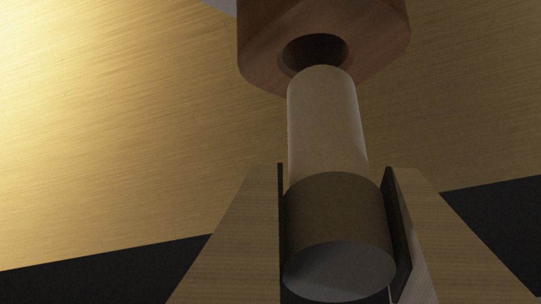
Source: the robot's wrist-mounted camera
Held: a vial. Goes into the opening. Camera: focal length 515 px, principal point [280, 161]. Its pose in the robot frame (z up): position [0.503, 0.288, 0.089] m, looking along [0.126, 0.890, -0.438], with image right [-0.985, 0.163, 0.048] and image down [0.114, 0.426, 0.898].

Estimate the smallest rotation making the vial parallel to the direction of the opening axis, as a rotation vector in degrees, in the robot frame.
[-18, 1, 0]

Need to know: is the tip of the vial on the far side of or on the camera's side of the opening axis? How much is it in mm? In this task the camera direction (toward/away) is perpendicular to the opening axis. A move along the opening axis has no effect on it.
Camera's side, 3.2 mm

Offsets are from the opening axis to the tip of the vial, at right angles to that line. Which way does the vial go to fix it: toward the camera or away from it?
Away from the camera, 3.2 mm.

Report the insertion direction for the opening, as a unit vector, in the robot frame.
[0.00, 0.00, -1.00]

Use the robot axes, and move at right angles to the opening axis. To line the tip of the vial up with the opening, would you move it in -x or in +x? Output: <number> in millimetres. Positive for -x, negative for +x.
-0.5

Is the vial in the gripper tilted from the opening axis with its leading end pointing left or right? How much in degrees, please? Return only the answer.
0°

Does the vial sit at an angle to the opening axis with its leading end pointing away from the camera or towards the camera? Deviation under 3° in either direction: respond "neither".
Away

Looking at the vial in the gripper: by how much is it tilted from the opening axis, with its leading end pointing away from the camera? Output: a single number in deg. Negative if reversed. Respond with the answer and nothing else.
18

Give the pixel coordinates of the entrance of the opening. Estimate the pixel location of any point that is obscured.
[315, 59]

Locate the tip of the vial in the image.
[320, 89]

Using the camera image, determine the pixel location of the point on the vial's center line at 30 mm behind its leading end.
[332, 217]

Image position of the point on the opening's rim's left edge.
[282, 62]

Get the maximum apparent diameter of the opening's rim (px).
67 px

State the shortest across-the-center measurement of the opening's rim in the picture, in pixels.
41 px

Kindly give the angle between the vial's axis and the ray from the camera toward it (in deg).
38°

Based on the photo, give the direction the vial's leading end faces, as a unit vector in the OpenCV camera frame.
[-0.01, -0.72, 0.70]

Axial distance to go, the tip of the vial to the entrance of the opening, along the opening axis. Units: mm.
9.5 mm

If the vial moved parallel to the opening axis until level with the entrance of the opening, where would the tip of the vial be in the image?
[316, 49]

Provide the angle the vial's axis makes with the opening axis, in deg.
18°
